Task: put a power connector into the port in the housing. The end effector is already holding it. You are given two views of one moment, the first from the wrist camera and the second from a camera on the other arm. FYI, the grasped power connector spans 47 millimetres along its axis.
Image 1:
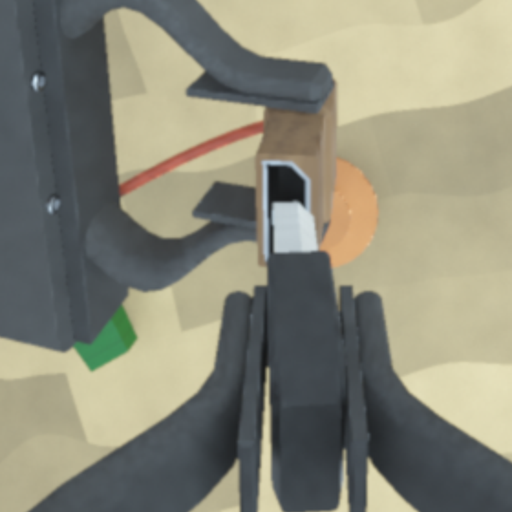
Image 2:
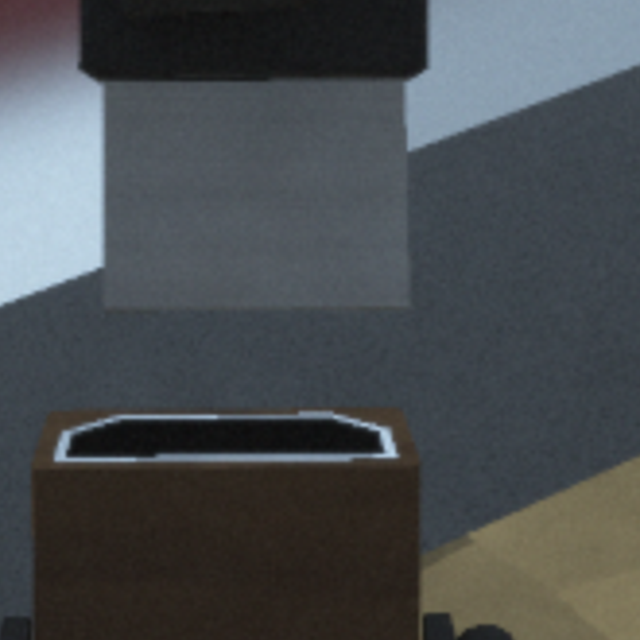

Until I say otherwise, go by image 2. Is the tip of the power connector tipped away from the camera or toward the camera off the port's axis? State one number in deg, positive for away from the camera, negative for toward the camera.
-10
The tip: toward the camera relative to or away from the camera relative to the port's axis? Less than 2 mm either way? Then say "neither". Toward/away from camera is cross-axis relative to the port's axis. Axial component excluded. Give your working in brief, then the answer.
Image 2: tip at [254, 306], port at [225, 436]
Image 1: tip at [293, 250], port at [286, 213]
Let g be the gap along the axis, d the offset away from image 2's camera, and s the offset to the right in image 2
s ≈ 2.2 mm
In image 2 it looks 9.5 mm out along the axis: 0.94 g + 0.33 d = 9.5
In image 1 it looks 2.9 mm across the axis (right is positive): 0.98 d + 0.19 s = 2.9
Solving: g = 9.2 mm, d = 2.5 mm
Answer: Away
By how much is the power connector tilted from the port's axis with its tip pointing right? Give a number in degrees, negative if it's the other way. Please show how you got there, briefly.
Tip at [254, 306]
20 mm back along its center line: [252, 41]
If it were straight, that would be at [252, 42]
The difference has a component of 0.3 px right
At about 13.26 px/mm, that's 0.3 / 13.26 = 0.0 mm
Its rear end leans asin(0.0 / 20) = 0° that way
Answer: 0
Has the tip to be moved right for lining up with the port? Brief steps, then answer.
Tip at [254, 306], port at [225, 436]
Gap along the axis ≈ 9.2 mm
Pushed straight in, it lands at [255, 425]
Its miss has a component of 29.9 px right
Scale that way ≈ 13.33 px/mm
Offset = 29.9 / 13.33 = 2.2 mm
Answer: No
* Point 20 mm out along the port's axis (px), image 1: [272, 276]
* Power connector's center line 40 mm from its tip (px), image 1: [307, 420]
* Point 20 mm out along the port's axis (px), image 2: [223, 170]
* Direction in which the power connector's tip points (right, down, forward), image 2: [0.01, 1.00, -0.09]
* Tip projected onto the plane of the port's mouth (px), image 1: [298, 223]
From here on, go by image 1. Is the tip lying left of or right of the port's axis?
Right
